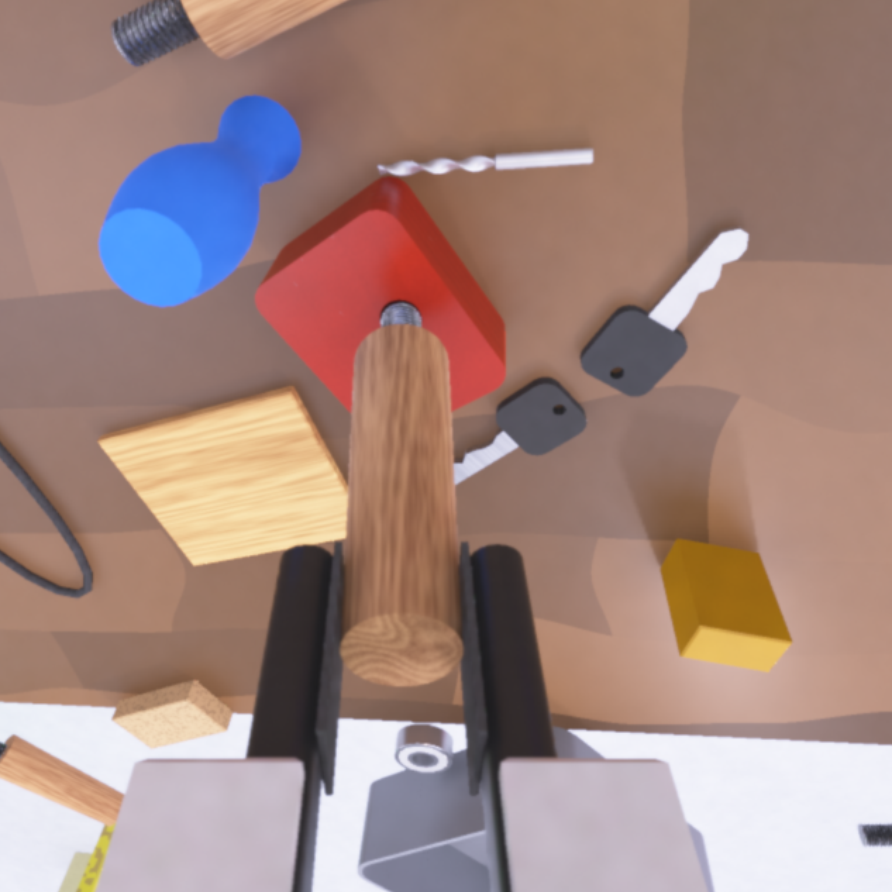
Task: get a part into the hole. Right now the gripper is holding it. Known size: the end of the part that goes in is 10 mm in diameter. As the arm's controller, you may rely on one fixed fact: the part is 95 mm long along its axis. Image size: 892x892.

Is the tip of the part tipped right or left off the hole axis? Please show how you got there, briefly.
Tip at [401, 320]
50 mm back along its center line: [401, 449]
If it were straight, that would be at [372, 448]
The difference has a component of 28.7 px right
At about 5.22 px/mm, that's 28.7 / 5.22 = 5.5 mm
Its rear end leans asin(5.5 / 50) = 6° that way, so its tip points left
=> Left

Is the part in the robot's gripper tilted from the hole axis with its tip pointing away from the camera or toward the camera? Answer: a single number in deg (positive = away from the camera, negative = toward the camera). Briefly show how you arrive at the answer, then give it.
If it were straight, the part would be seen about 30° from end-on
It's seen about 29° from end-on
Its rear end leans 30 - 29 = 1° toward the camera, so its tip points away from the camera
=> 1

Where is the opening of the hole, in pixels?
[400, 318]

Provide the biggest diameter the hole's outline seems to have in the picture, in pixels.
42

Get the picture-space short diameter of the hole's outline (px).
37

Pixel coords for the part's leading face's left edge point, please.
[382, 316]

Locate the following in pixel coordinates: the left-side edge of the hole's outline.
[380, 314]

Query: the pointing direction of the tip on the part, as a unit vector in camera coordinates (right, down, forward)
[0.00, -0.62, 0.79]

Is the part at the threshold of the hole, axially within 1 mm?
Yes

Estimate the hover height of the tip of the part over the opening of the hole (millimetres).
0.6

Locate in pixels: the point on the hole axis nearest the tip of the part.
[400, 320]

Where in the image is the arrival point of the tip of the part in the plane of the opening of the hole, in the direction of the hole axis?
[401, 318]

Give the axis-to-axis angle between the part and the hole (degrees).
6
